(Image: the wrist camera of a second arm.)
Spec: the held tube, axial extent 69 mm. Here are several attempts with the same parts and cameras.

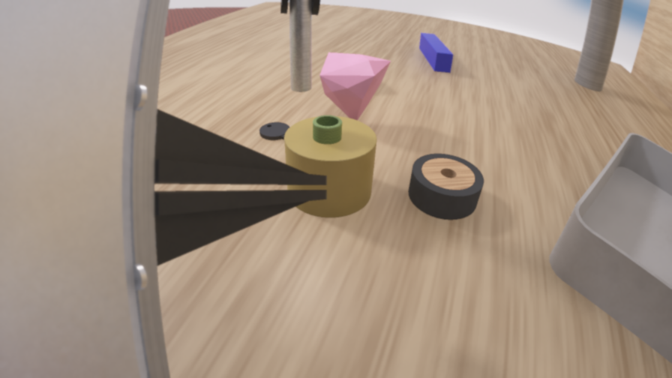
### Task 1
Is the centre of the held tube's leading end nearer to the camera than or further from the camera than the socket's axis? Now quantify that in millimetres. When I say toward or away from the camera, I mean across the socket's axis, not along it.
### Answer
Further, 19.3 mm
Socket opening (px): [327, 121]

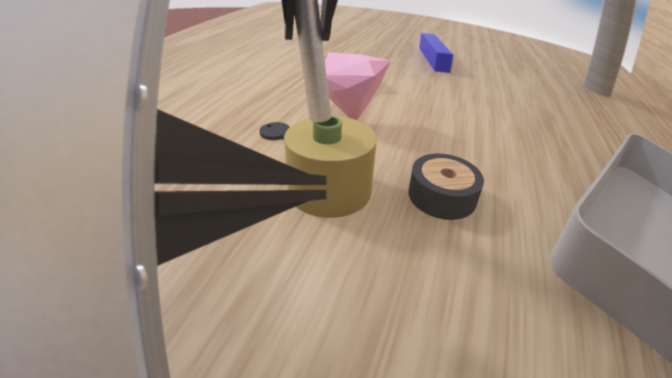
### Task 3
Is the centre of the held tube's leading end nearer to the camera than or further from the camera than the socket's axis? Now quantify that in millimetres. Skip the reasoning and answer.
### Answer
Nearer, 0.6 mm
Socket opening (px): [327, 121]

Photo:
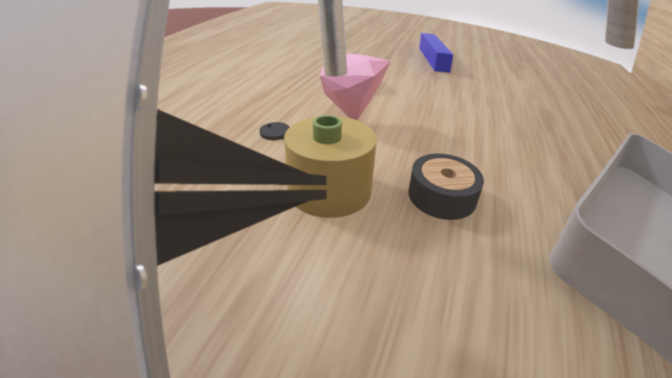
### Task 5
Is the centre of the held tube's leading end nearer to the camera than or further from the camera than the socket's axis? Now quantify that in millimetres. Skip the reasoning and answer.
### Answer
Further, 1.3 mm
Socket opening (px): [327, 121]

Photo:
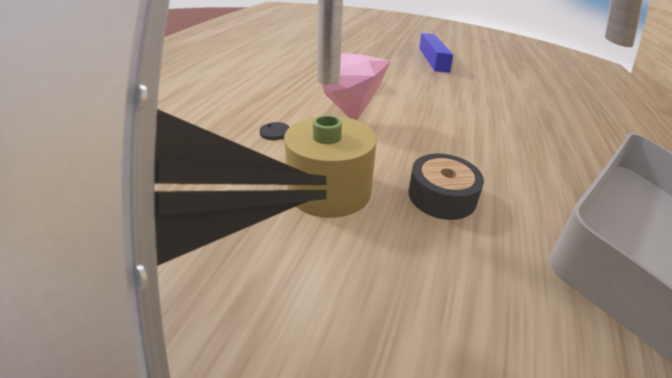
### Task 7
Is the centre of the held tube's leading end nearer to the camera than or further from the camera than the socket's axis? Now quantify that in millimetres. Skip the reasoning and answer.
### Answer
Nearer, 0.1 mm
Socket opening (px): [327, 121]

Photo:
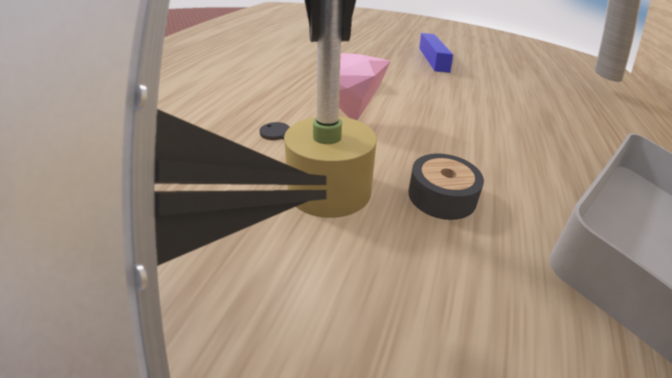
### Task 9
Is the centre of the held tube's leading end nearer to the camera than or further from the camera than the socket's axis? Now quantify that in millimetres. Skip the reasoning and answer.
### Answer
0.0 mm
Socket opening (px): [327, 121]

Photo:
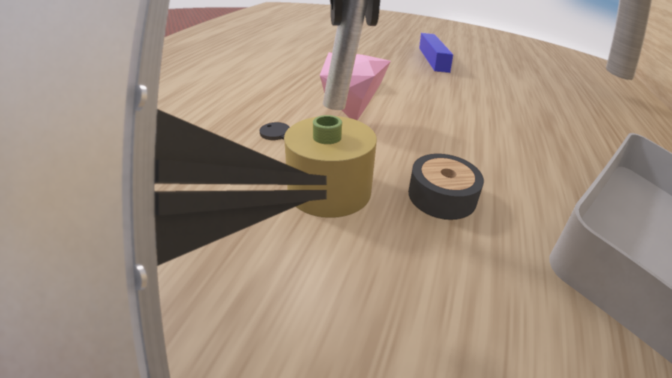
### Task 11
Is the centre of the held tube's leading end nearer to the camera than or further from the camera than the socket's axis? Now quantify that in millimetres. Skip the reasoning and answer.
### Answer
Nearer, 3.7 mm
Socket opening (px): [327, 121]

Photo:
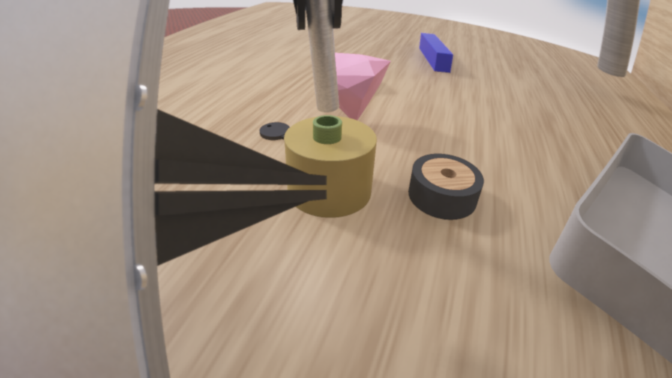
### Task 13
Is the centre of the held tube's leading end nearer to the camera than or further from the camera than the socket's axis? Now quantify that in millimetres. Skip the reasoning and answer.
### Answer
Nearer, 1.8 mm
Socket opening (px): [327, 121]

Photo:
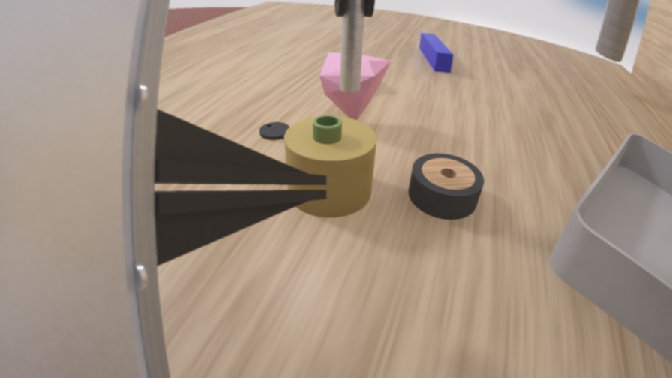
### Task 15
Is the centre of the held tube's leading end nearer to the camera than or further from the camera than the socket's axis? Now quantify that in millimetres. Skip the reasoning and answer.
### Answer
Further, 22.4 mm
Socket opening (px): [327, 121]
